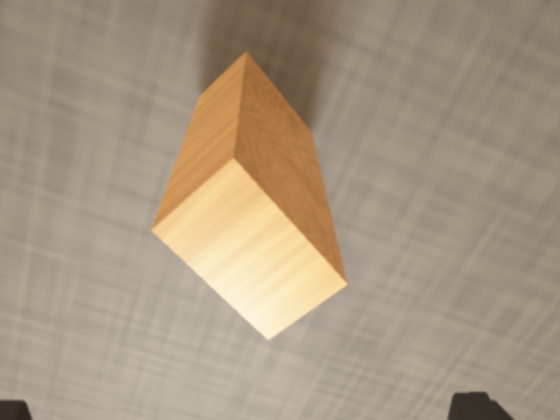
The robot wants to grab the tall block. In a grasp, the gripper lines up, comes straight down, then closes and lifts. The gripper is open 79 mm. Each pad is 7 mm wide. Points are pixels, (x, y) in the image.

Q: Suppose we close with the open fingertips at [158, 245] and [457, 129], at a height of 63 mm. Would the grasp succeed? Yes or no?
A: Yes
